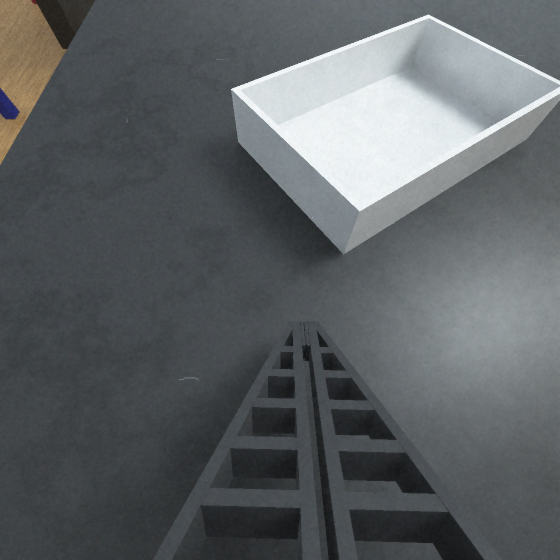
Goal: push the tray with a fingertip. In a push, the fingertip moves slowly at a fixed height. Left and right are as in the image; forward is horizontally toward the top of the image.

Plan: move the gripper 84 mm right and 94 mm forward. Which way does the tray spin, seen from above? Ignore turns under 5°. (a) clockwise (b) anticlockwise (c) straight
c
